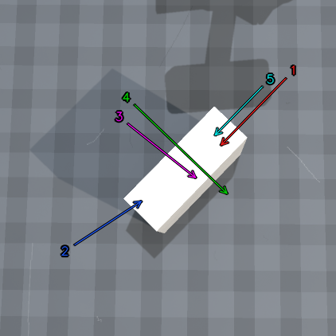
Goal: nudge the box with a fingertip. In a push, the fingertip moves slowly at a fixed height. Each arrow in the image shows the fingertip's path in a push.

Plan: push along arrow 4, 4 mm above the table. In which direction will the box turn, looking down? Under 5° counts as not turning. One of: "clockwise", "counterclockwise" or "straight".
clockwise
